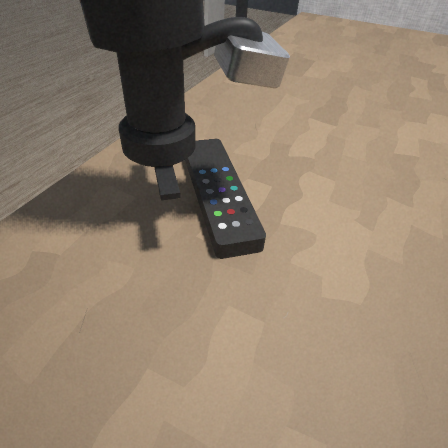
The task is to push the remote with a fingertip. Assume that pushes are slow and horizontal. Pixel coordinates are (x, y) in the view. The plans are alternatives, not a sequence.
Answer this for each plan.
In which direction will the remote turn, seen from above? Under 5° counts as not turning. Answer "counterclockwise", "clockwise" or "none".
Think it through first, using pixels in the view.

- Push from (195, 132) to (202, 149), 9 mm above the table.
Center of mass: (218, 189)
The line of the push goes through the center of mass.
That leaves almost no lever to turn it.
Answer: none

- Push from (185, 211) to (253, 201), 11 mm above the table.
Center of mass: (218, 189)
Looking along the push, its line passes 28 mm right of the center of mass.
Pushing on the right turns it counterclockwise.
Answer: counterclockwise

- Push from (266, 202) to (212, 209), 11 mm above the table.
Center of mass: (218, 189)
Looking along the push, its line passes 32 mm left of the center of mass.
Pushing on the left turns it clockwise.
Answer: clockwise

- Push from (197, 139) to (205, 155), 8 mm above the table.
Center of mass: (218, 189)
Looking along the push, its line passes 3 mm left of the center of mass.
That leaves almost no lever to turn it.
Answer: none

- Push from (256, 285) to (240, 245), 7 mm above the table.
Center of mass: (218, 189)
The line of the push goes through the center of mass.
That leaves almost no lever to turn it.
Answer: none
